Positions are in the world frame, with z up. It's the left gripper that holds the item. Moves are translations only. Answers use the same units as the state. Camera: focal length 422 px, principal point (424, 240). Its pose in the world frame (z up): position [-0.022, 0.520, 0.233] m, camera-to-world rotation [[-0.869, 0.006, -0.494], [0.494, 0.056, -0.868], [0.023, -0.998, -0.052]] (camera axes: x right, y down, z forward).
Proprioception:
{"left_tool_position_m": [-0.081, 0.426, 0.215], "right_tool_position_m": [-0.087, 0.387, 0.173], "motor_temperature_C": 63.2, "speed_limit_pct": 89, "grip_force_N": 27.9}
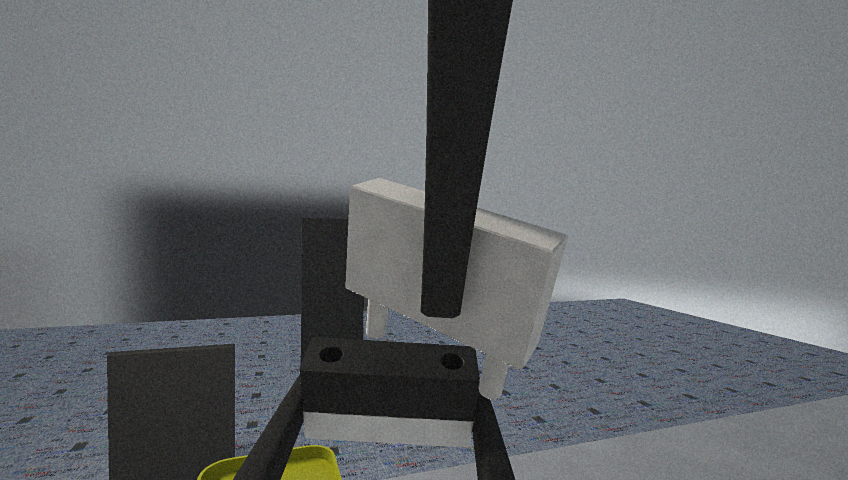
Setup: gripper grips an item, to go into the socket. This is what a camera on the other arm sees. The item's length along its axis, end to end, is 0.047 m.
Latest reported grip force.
27.9 N
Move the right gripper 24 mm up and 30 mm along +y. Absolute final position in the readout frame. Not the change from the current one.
[-0.087, 0.417, 0.197]
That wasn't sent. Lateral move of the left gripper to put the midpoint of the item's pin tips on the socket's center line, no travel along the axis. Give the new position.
[-0.076, 0.412, 0.219]
